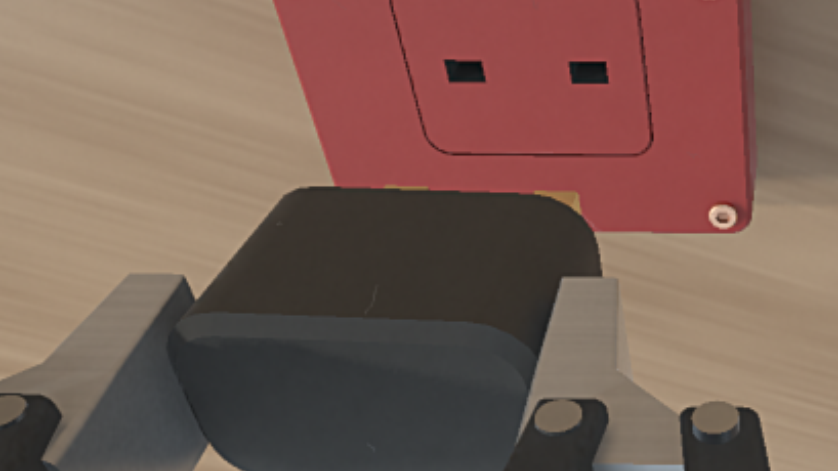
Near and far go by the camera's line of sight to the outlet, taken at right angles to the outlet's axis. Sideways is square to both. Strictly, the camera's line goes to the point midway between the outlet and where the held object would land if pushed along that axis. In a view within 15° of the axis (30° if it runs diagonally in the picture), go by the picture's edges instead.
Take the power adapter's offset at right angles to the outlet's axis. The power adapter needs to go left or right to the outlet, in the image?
Left

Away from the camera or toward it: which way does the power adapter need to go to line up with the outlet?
away

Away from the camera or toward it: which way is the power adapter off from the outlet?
toward

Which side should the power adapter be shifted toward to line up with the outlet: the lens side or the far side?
the far side

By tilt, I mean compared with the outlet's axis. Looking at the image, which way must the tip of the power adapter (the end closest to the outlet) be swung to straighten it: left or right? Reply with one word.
left
